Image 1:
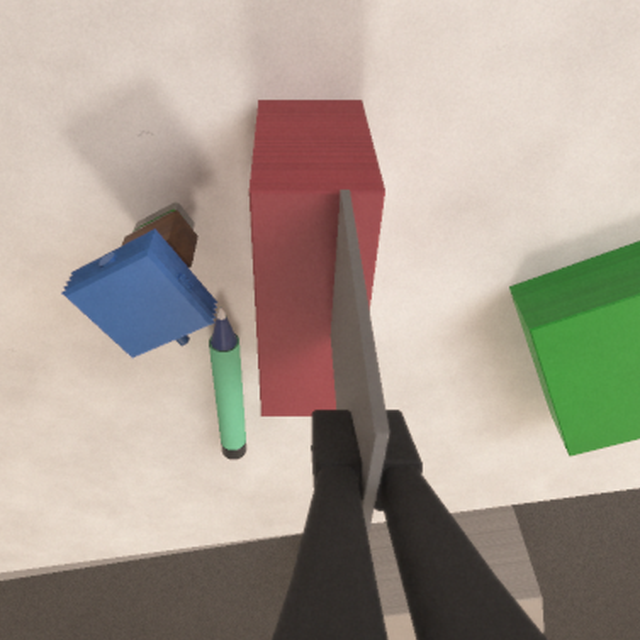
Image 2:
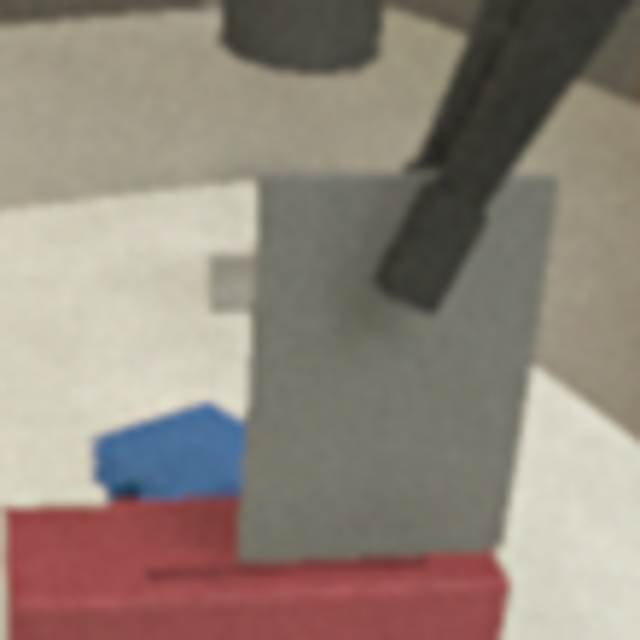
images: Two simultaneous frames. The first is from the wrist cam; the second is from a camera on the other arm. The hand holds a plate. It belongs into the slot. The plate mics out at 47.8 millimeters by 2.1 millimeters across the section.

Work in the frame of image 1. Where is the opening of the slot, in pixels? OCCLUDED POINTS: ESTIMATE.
(344, 312)
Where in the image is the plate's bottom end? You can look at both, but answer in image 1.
(339, 270)
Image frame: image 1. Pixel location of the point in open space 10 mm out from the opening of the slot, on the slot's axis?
(347, 337)
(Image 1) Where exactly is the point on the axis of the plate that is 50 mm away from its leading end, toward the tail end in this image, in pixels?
(356, 426)
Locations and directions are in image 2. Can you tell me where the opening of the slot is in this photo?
(289, 568)
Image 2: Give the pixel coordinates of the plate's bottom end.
(373, 554)
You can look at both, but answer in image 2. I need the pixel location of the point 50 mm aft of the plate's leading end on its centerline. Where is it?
(401, 287)
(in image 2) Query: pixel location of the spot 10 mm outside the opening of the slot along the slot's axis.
(293, 518)
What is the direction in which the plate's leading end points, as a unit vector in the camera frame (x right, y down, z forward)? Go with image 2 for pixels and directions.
[-0.01, 0.85, 0.52]
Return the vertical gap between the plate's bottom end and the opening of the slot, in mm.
0.5 mm
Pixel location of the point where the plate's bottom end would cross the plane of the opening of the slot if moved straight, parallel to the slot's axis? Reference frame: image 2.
(372, 556)
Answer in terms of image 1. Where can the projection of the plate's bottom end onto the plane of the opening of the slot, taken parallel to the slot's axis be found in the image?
(338, 269)
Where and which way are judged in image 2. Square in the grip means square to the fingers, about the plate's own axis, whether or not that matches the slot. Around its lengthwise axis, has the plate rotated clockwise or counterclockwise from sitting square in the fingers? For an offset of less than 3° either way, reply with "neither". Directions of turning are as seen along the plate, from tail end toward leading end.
neither
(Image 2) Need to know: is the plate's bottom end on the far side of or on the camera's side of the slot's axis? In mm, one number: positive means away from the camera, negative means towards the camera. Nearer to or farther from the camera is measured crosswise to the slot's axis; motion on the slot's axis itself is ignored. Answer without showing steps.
6.6
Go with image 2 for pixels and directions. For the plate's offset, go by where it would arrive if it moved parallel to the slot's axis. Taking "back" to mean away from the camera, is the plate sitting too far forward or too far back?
too far back
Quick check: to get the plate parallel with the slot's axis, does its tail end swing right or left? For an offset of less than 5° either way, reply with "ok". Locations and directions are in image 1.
ok
